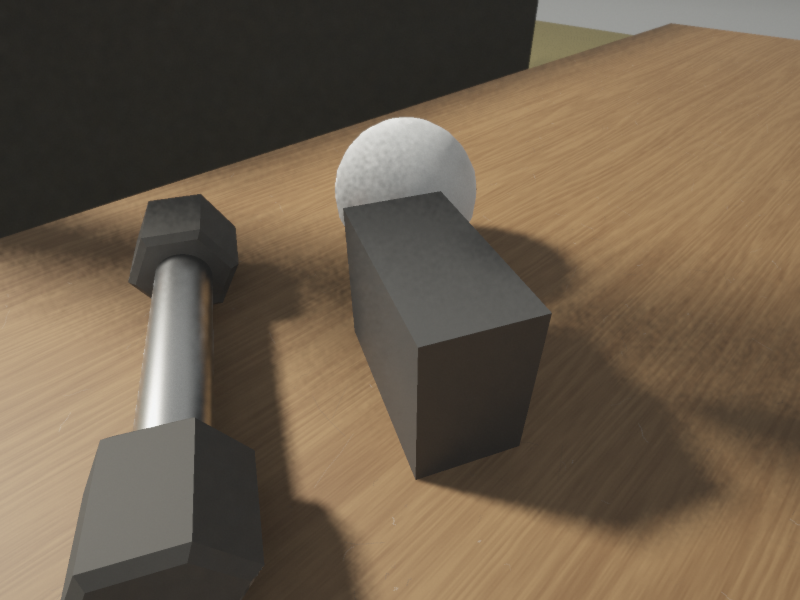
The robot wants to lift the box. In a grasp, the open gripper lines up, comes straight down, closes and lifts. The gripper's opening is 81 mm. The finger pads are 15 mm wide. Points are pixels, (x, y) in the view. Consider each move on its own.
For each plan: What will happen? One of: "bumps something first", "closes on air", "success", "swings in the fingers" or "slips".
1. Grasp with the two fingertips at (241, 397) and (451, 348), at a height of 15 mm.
bumps something first
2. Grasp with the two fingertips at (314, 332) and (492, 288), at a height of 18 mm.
success
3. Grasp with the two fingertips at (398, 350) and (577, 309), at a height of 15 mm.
bumps something first
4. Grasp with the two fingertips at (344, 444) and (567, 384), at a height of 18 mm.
success
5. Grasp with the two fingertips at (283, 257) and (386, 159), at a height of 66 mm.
closes on air
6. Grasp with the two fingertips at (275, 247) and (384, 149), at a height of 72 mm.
closes on air
